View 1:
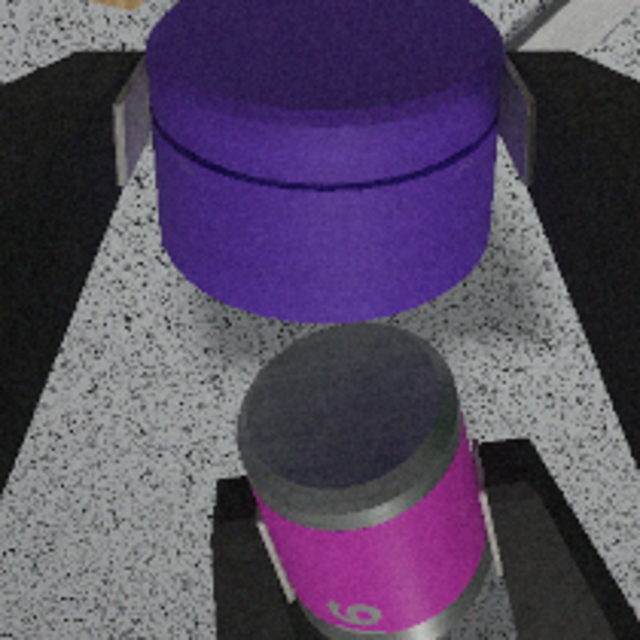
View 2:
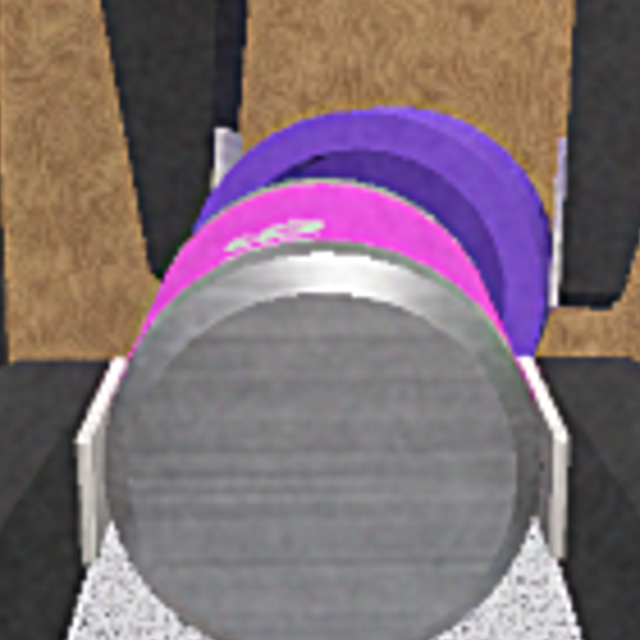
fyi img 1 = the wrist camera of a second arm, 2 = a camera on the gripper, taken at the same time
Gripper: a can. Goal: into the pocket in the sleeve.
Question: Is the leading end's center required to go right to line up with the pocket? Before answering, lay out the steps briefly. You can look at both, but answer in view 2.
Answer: Leading end at (322, 341), pocket at (360, 295)
Gap along the axis ≈ 29.3 mm
Pushed straight in, it lands at (381, 295)
Its miss has a component of 21.2 px right
Scale that way ≈ 9.25 px/mm
Offset = 21.2 / 9.25 = 2.3 mm
Final answer: no

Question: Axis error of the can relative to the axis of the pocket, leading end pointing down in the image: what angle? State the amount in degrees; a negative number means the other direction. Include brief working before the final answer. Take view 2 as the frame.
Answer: Leading end at (322, 341)
30 mm back along its center line: (323, 459)
If it were straight, that would be at (229, 415)
The difference has a component of 42.1 px down in the image
At about 14.23 px/mm, that's 42.1 / 14.23 = 3.0 mm
Its tail end leans asin(3.0 / 30) = 6° that way, so its leading end points up in the image
Final answer: -6

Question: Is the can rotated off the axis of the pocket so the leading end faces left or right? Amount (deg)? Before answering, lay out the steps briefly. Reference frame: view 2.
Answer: Leading end at (322, 341)
30 mm back along its center line: (323, 459)
If it were straight, that would be at (229, 415)
The difference has a component of 90.8 px right
At about 14.2 px/mm, that's 90.8 / 14.2 = 6.4 mm
Its tail end leans asin(6.4 / 30) = 12° that way, so its leading end points left
Final answer: left, 12°

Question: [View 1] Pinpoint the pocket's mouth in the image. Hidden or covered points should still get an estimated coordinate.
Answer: (325, 210)

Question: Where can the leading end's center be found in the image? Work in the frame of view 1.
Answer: (342, 399)

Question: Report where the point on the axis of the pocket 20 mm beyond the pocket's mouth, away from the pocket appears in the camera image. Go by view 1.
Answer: (325, 342)

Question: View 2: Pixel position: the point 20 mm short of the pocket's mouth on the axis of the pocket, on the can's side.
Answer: (319, 324)

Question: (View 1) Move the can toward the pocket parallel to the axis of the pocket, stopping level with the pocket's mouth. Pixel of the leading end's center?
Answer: (344, 211)

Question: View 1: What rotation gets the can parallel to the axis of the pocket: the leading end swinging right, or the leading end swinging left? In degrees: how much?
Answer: right, 12°

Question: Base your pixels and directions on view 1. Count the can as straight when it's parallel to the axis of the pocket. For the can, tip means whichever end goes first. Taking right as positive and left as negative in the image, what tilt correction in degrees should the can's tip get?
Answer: 12°
